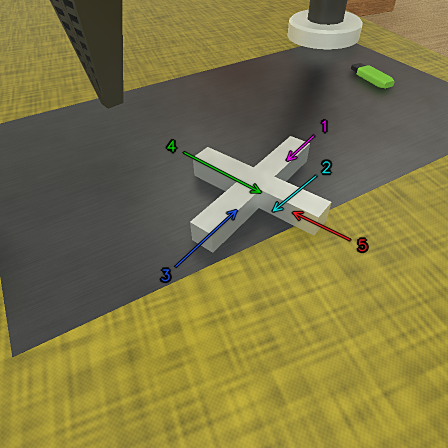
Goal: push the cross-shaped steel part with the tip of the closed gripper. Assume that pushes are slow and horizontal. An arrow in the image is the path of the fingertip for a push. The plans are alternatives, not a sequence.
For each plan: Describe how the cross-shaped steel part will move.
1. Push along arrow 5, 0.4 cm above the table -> It slides along with almost no turn.
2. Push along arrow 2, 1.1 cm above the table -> It slides, and turns clockwise by about 25° (seen from above).
